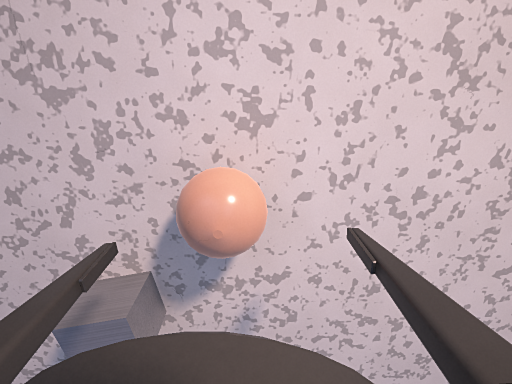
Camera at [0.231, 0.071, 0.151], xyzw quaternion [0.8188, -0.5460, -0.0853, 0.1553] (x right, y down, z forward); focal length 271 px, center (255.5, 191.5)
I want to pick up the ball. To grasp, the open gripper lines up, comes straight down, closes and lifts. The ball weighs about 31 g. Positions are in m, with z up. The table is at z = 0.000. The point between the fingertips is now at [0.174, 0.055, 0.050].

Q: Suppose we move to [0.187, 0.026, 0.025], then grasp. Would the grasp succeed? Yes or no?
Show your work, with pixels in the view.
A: Open fingertips: [201, 217] and [389, 205]
Their height above the table: 0.025 m
Way in: a finger hits the ball at [193, 231].
Answer: No

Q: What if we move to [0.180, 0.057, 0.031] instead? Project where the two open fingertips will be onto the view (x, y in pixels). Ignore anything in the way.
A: [132, 214] and [333, 202]

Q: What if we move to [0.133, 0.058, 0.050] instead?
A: [89, 315] and [296, 302]

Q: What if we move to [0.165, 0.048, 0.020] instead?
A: [150, 234] and [329, 223]

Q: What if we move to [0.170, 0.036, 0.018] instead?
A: [176, 231] and [351, 221]

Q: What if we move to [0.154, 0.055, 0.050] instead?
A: [107, 282] and [324, 268]

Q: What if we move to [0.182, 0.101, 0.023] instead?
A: [51, 171] and [252, 159]

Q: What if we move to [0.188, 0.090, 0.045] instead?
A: [43, 183] and [283, 169]

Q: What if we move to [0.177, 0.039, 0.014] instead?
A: [177, 216] and [351, 205]
